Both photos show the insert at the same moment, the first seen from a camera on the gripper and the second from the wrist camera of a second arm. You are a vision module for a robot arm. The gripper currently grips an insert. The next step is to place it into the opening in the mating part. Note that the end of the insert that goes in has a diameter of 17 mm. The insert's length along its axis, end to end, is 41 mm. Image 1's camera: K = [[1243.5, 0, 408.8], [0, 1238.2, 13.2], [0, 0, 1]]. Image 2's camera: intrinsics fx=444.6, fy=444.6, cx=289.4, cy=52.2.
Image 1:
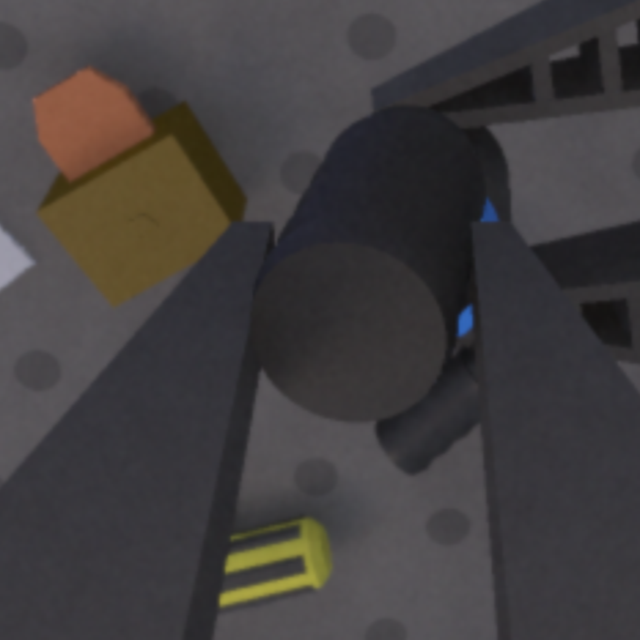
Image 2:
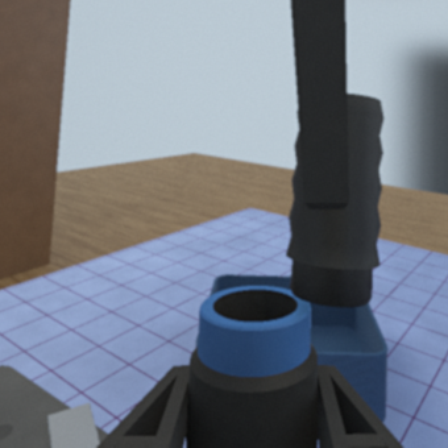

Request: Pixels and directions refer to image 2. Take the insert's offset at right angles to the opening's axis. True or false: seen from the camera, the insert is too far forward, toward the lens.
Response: True

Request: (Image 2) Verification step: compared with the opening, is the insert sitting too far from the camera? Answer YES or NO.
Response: NO

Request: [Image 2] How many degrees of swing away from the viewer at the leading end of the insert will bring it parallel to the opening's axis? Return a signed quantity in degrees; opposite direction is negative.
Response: 4.9

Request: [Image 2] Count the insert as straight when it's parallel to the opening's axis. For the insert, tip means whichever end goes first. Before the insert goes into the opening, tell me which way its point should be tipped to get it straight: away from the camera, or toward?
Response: Away

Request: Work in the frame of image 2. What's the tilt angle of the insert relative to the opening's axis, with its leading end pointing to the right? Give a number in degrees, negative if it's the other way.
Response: -3.9

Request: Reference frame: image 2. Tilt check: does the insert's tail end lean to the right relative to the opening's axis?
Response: yes

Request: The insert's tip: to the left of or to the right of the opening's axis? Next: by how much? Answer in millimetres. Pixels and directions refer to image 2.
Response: right, 15.6 mm

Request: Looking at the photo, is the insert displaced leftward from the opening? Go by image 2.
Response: No
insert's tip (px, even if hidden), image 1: (410, 168)
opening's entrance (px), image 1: (412, 270)
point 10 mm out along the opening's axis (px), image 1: (408, 312)
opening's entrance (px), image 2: (255, 304)
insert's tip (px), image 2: (330, 295)
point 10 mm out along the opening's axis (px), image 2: (256, 253)
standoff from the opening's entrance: 2.3 mm
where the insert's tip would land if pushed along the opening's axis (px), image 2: (330, 307)
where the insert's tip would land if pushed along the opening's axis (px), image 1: (411, 159)

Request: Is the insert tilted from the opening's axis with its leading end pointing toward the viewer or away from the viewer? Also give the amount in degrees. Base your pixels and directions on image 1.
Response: away, 3.0°

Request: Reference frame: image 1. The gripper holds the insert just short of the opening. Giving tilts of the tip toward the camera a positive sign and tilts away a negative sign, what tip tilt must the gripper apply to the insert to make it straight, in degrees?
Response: +3.0°

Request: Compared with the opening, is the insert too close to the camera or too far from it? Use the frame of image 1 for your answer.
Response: Too close

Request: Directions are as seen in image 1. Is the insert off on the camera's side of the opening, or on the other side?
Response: the camera's side
